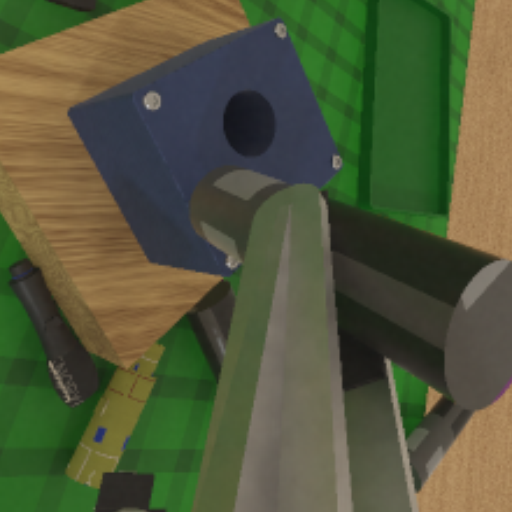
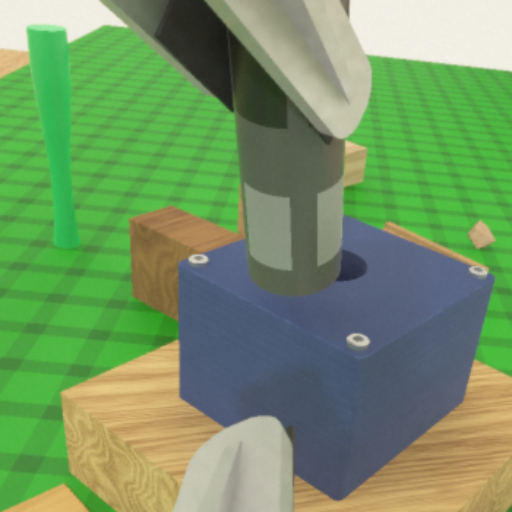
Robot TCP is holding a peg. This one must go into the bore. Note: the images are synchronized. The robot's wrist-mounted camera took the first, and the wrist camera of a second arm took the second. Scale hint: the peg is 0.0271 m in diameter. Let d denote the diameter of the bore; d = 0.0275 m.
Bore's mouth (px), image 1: (250, 123)
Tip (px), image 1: (226, 204)
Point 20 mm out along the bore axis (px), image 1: (284, 119)
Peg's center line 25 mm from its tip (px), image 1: (263, 222)
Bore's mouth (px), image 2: (328, 263)
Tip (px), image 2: (294, 265)
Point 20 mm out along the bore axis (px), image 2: (335, 208)
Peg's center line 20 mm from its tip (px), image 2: (292, 207)
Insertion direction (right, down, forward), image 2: [-0.10, 0.84, 0.53]
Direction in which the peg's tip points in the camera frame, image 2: [-0.01, 0.70, 0.72]
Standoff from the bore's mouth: 15 mm
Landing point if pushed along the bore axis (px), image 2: (290, 311)
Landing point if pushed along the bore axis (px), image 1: (200, 203)
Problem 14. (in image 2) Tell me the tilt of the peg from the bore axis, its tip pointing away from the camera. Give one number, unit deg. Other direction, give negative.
14
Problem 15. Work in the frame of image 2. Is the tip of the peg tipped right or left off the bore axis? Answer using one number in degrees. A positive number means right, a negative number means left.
5
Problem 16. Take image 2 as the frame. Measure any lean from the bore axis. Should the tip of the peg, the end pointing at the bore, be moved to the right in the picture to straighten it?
No
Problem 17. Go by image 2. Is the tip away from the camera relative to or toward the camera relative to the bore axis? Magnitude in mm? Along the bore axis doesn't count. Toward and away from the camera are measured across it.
37 mm toward
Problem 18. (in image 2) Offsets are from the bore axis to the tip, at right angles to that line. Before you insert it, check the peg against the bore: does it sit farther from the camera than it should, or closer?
Closer
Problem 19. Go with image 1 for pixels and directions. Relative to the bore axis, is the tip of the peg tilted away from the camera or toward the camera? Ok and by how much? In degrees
10° away
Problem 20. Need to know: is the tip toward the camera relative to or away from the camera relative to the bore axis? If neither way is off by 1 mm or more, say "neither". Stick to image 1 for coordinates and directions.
Toward
